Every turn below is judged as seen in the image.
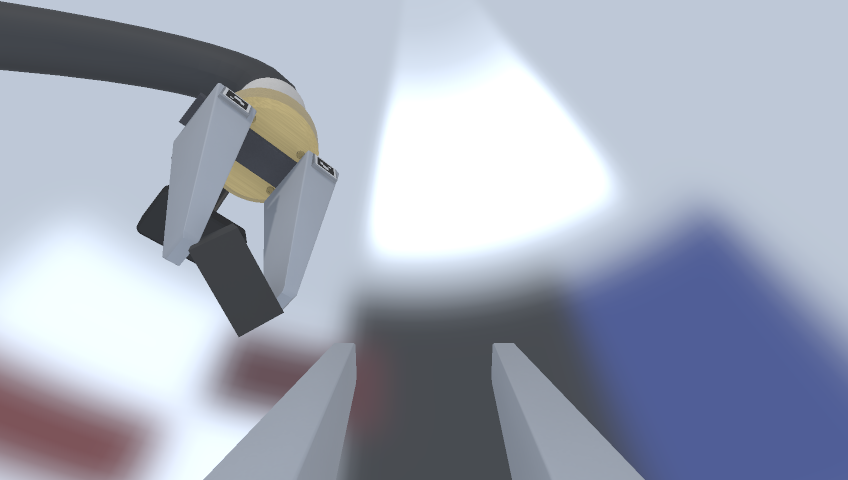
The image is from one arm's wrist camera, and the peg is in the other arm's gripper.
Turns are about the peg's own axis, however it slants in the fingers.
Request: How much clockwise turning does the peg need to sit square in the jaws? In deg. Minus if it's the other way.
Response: -30
